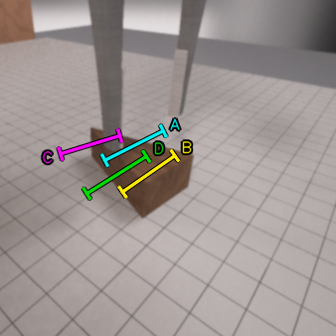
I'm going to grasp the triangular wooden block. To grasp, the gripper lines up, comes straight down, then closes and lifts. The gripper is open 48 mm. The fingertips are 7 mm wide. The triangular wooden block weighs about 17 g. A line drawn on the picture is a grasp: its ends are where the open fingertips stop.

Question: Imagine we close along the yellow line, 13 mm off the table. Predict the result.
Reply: It's held firmly, and lifts cleanly.
